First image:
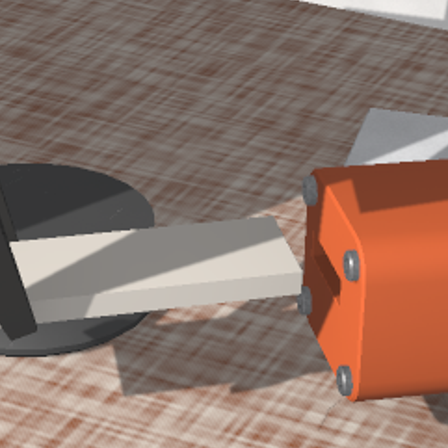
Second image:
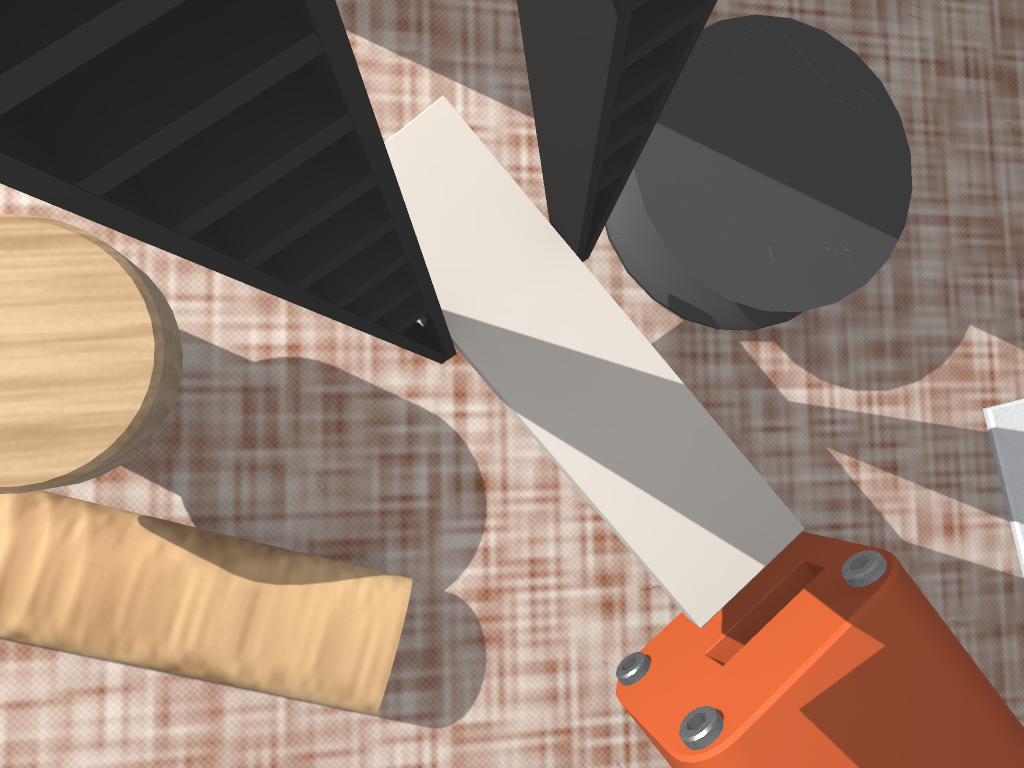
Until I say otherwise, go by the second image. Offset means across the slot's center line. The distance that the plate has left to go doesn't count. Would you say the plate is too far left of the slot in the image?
No
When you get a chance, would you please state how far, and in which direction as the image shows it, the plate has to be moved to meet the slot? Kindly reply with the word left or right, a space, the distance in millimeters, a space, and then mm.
left 1.1 mm
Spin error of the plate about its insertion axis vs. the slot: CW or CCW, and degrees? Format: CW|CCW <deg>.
CW 4
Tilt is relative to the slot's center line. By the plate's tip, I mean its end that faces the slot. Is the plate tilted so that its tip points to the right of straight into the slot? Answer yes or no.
yes
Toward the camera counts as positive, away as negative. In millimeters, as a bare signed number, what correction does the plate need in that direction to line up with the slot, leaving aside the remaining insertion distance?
-4.1
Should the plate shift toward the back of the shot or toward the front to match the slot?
Toward the back
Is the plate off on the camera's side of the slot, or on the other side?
the camera's side
